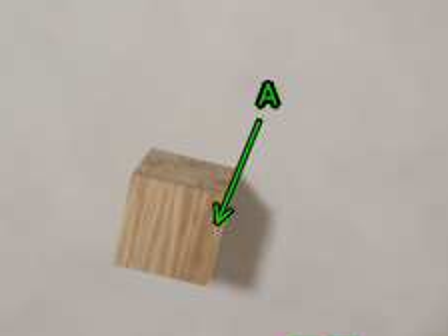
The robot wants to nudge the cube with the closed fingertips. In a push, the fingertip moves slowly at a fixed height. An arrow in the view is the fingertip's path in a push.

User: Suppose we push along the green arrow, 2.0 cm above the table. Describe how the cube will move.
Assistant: It slides, and turns clockwise by about 40° (seen from above).
